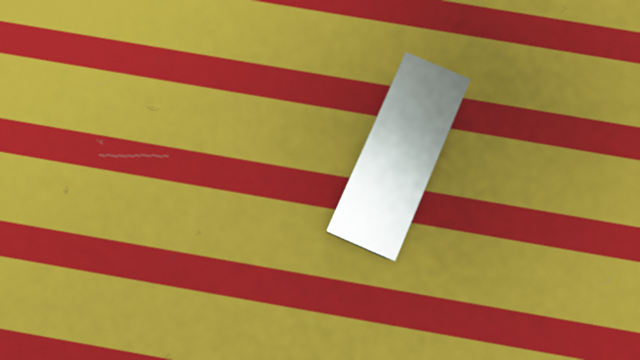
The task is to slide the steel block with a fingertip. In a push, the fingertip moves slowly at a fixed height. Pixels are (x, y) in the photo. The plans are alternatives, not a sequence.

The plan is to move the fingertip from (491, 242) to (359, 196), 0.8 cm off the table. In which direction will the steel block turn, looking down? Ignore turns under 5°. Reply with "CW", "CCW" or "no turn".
CW

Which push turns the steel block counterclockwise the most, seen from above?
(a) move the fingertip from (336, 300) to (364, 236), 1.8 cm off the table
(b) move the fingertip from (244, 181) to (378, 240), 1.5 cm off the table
(b)

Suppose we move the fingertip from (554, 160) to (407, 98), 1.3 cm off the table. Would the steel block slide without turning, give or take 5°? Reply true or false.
false

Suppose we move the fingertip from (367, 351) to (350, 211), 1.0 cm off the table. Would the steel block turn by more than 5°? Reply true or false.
true

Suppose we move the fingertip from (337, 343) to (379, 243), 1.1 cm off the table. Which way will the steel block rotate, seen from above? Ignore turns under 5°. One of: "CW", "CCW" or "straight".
straight

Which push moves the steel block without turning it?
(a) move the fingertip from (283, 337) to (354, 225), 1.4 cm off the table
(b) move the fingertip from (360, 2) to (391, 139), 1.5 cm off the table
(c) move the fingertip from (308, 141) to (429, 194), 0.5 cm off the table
(a)

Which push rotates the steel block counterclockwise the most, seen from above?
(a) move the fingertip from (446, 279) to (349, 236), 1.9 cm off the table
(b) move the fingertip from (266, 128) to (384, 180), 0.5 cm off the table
(b)
